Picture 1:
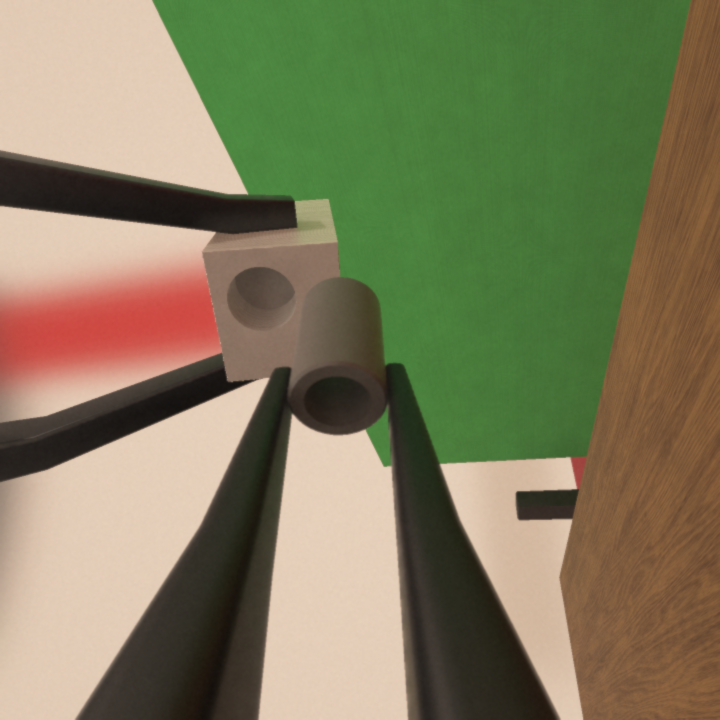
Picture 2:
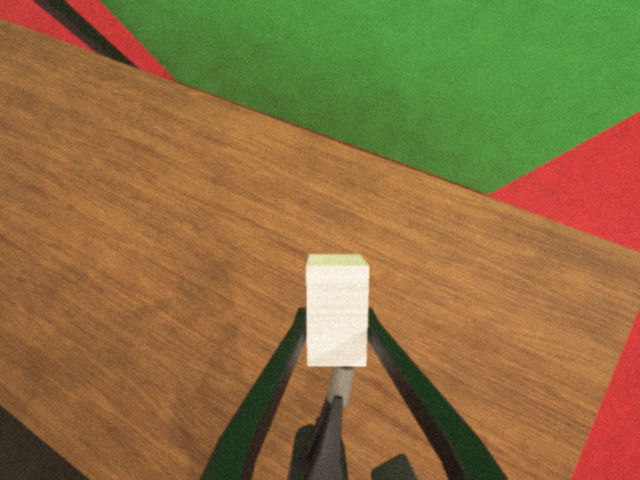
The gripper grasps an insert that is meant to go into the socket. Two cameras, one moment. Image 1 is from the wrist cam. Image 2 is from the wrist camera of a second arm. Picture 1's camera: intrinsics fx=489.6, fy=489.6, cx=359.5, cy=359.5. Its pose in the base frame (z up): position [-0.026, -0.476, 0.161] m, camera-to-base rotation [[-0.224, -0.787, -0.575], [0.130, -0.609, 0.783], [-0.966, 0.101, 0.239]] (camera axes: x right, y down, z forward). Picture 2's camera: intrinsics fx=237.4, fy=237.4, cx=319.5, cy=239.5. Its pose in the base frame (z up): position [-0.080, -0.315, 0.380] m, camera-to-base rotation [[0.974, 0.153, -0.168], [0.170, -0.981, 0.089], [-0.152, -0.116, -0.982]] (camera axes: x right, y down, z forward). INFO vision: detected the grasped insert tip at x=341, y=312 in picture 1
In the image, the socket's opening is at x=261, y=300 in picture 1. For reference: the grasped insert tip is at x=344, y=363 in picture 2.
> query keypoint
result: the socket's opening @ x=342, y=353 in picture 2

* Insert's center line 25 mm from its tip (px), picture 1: x=338, y=388
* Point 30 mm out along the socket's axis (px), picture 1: x=249, y=352
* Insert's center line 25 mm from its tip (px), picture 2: x=338, y=394
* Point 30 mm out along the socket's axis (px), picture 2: x=341, y=393
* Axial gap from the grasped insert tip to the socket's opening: 21.2 mm
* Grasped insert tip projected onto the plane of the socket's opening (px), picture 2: x=344, y=337
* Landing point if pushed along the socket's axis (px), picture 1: x=336, y=281
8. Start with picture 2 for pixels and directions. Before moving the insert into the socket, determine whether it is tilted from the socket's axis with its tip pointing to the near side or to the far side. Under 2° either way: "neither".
Far side
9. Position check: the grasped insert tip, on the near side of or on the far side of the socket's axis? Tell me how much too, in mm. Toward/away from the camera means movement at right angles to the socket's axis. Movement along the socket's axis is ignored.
Far side, 19.6 mm
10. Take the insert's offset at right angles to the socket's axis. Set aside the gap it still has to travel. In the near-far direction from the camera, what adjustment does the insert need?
Move it nearer the camera.
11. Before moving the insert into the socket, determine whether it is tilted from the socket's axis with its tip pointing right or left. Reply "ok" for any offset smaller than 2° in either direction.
Right
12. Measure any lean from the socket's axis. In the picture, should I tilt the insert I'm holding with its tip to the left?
Yes
